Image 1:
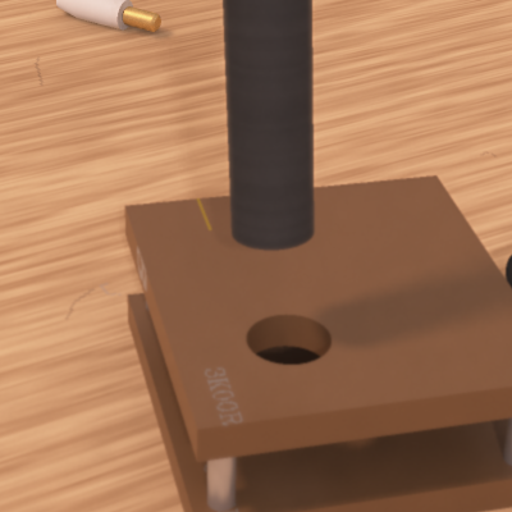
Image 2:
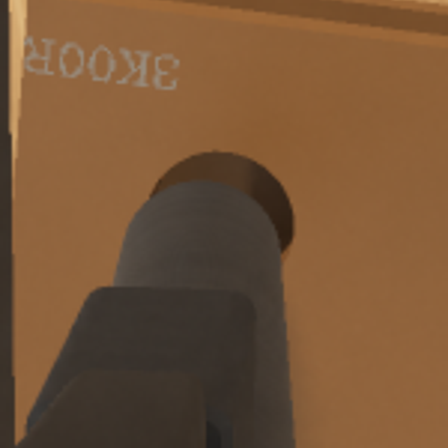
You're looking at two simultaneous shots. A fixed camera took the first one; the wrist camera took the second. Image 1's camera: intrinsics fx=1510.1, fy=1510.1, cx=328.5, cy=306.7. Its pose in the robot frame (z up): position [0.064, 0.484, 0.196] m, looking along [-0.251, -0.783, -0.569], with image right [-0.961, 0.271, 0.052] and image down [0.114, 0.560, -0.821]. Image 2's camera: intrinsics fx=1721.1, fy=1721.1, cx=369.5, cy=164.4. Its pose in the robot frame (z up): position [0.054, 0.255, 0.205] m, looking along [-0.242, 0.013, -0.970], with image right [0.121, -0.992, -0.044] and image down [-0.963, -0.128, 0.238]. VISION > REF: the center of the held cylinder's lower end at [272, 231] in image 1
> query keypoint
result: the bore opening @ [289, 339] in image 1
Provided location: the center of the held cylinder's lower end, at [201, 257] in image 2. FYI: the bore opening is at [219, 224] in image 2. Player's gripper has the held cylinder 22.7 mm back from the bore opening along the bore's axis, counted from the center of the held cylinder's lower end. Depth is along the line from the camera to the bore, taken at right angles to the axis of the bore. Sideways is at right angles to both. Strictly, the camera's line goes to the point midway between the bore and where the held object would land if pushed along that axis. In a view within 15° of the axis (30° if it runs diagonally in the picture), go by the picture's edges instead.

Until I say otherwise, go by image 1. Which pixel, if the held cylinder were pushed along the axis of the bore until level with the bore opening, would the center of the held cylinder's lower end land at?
[269, 338]

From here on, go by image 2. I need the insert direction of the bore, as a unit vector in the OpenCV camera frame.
[0.04, -0.24, 0.97]

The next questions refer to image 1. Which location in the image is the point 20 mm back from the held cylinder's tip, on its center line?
[270, 122]

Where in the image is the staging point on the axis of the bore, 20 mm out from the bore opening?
[293, 245]

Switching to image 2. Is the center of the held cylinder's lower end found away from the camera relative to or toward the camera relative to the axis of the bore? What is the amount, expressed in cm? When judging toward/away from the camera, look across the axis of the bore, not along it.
Toward, 0.4 cm

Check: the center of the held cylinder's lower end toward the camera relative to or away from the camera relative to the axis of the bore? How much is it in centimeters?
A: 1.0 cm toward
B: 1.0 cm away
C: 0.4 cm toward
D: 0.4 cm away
C

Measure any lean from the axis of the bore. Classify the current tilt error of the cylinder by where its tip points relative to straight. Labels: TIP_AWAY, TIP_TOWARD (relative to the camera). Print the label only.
TIP_AWAY

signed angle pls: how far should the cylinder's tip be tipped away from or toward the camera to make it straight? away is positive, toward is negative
-3.4°

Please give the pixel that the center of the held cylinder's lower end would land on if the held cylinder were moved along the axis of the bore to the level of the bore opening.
[232, 193]

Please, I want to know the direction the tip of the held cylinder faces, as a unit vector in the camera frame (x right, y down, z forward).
[-0.07, -0.23, 0.97]

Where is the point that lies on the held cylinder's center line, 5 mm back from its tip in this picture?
[200, 273]

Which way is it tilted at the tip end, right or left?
left

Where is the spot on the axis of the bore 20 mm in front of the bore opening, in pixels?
[191, 283]

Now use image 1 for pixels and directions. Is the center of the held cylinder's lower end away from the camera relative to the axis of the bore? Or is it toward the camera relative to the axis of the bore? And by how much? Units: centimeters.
0.0 cm
